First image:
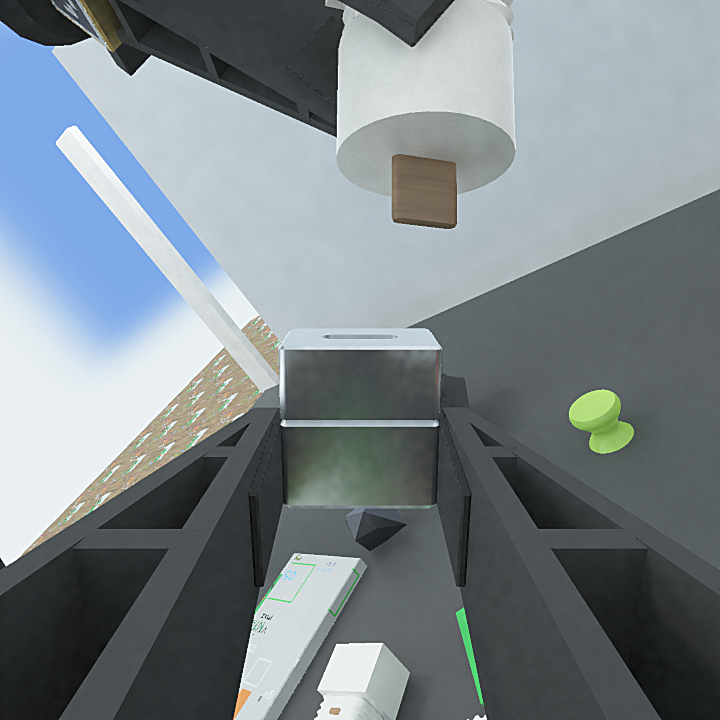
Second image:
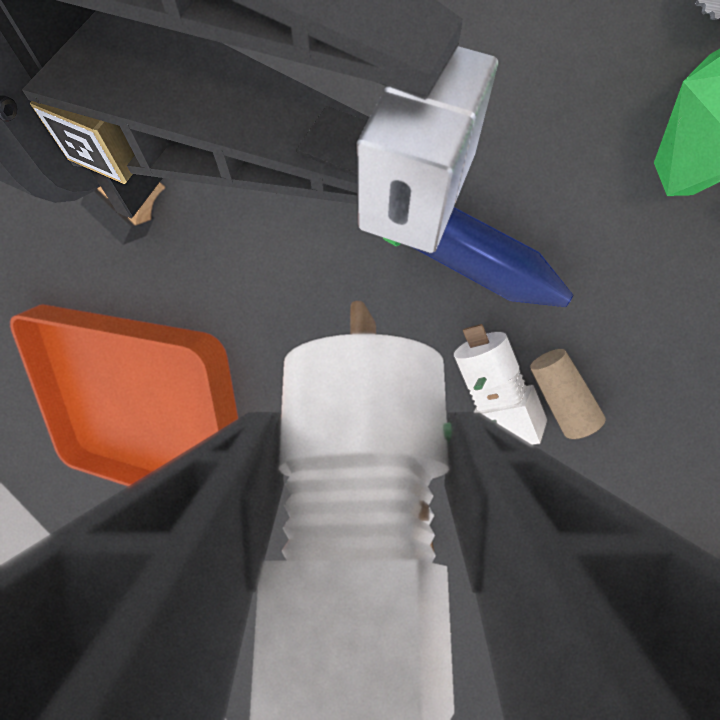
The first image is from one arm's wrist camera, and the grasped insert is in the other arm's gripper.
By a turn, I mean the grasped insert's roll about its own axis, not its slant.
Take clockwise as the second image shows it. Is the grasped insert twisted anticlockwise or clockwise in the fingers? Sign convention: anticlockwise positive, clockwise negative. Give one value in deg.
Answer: +15
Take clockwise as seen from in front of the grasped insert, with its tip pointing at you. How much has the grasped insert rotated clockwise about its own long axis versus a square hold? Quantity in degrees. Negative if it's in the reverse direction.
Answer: +15
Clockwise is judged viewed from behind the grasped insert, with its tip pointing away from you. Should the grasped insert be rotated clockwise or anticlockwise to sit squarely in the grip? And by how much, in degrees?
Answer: 15° clockwise
